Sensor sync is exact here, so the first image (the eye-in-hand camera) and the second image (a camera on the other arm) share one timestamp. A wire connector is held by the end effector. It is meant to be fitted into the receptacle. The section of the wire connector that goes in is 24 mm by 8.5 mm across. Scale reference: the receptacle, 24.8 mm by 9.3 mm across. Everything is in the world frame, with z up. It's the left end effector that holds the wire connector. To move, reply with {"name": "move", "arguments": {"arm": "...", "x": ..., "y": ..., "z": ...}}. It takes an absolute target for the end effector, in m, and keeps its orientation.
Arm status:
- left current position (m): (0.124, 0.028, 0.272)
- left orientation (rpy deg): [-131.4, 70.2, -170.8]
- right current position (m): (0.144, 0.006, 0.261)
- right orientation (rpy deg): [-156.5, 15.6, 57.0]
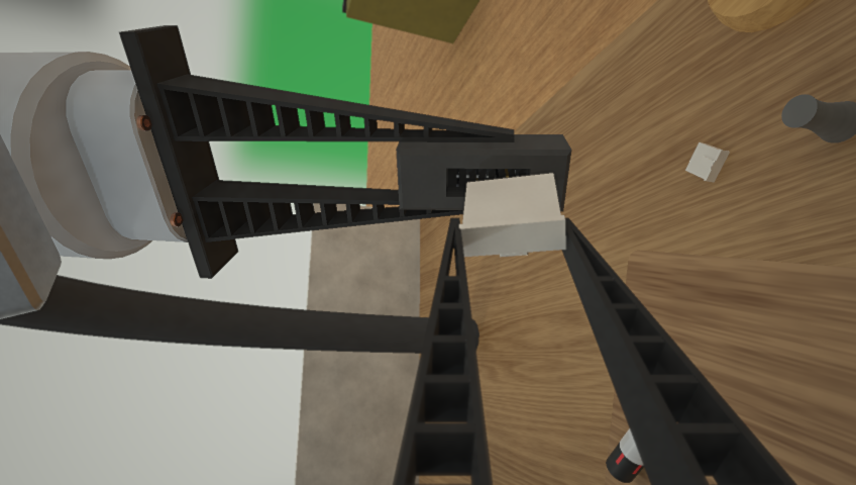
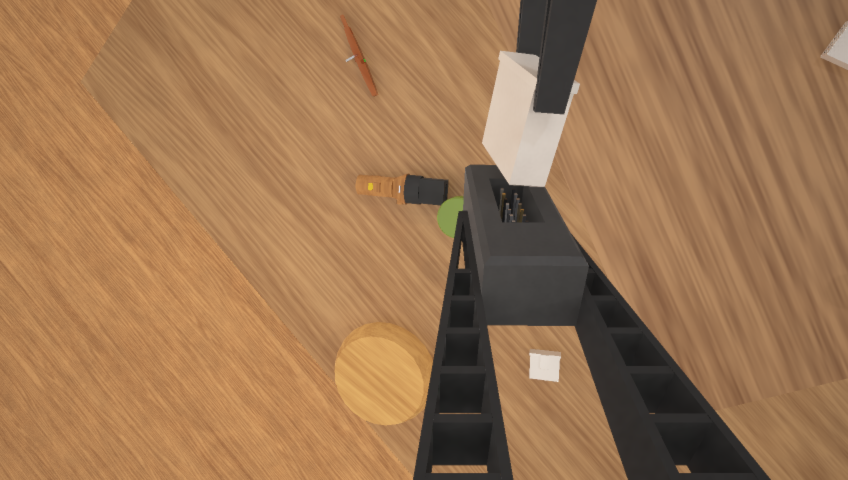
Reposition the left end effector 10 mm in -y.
{"name": "move", "arguments": {"arm": "left", "x": 0.124, "y": 0.018, "z": 0.272}}
